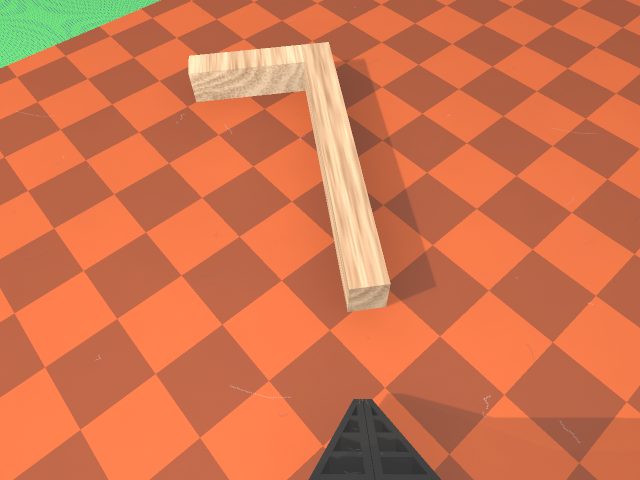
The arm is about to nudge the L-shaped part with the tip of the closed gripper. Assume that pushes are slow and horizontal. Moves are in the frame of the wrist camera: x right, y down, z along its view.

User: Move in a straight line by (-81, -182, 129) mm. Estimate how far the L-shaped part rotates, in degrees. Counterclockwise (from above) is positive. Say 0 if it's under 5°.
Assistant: -11
